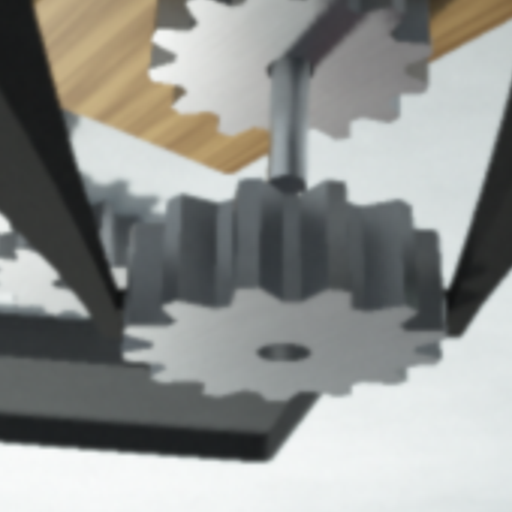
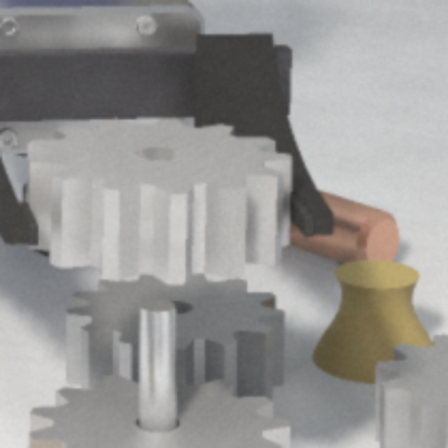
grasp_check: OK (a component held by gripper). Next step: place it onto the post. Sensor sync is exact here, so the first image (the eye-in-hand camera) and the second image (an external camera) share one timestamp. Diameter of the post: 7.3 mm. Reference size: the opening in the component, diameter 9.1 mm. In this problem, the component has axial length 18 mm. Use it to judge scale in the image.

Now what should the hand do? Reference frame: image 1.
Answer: It's lined up and straight, so guide it straight on.
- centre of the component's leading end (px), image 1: [284, 254]
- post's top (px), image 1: [287, 185]
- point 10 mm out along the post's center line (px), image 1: [285, 235]
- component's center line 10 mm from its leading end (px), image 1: [284, 308]
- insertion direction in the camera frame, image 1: [0.03, -0.95, 0.30]
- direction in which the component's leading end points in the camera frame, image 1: [0.00, -0.95, 0.30]
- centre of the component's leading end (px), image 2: [155, 239]
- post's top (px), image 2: [157, 305]
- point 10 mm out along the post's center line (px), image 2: [157, 258]
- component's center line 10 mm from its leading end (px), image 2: [157, 191]
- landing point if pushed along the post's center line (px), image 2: [156, 304]
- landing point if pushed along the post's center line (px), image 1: [286, 184]
